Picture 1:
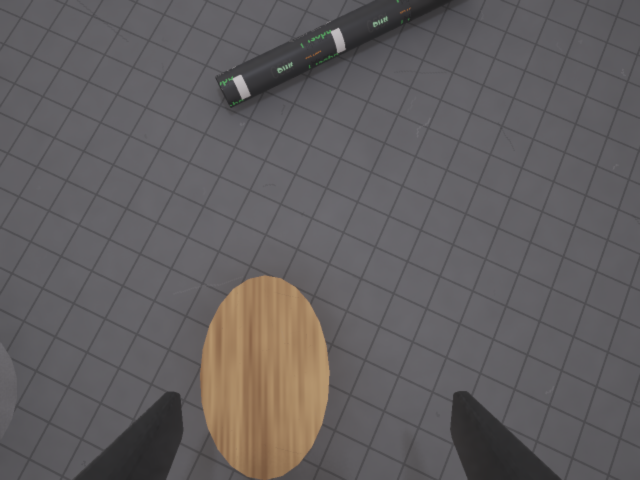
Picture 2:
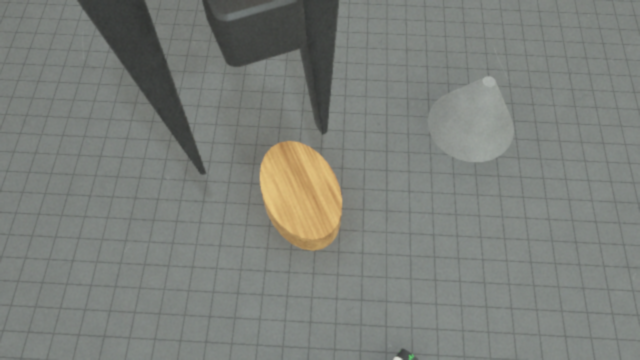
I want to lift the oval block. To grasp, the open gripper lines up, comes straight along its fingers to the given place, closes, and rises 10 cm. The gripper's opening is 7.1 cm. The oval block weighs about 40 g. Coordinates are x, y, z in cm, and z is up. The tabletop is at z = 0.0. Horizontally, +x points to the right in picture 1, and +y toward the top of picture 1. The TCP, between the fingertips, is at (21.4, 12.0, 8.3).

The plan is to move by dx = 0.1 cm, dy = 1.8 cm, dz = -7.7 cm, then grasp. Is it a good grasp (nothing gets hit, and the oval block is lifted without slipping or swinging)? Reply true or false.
false

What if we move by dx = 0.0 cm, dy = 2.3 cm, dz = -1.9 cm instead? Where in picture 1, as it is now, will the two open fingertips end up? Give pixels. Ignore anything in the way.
(204, 323) and (429, 323)

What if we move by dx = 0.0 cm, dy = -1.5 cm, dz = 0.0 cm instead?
(178, 475) and (454, 474)
